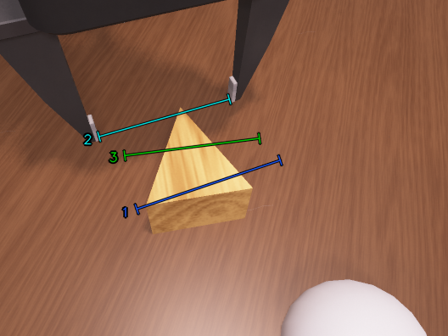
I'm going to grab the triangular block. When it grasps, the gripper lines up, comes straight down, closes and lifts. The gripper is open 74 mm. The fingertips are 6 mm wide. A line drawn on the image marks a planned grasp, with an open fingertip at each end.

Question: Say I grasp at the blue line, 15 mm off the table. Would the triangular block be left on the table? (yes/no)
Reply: no
